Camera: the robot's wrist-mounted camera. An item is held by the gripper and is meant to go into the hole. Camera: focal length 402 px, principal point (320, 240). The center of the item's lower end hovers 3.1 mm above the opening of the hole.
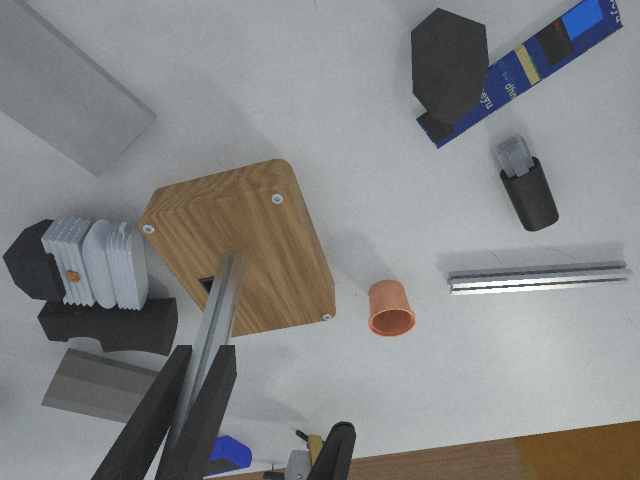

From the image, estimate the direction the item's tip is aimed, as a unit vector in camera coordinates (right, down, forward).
[0.00, -0.61, 0.79]
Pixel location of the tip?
(233, 260)
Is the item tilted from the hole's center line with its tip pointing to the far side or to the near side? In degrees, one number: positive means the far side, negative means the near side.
4
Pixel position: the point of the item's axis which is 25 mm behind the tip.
(224, 298)
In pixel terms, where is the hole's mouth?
(215, 286)
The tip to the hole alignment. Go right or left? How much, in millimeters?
left, 6.0 mm
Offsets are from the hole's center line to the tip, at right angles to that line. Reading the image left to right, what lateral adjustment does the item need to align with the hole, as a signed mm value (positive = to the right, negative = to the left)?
-6.0 mm
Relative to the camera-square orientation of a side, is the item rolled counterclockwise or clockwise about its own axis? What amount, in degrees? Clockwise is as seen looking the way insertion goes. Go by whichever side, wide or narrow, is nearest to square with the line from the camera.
counterclockwise, 18°
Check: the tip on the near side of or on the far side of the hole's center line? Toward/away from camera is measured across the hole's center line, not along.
near side
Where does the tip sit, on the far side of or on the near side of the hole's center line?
near side
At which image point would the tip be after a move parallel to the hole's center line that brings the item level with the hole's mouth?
(234, 255)
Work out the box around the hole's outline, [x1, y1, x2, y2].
[201, 278, 229, 294]
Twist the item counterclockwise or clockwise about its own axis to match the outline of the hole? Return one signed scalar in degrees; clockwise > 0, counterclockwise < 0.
-15
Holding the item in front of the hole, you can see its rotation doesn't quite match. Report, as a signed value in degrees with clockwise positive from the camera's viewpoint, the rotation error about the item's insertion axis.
+15 degrees
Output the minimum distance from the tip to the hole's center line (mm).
25.9 mm
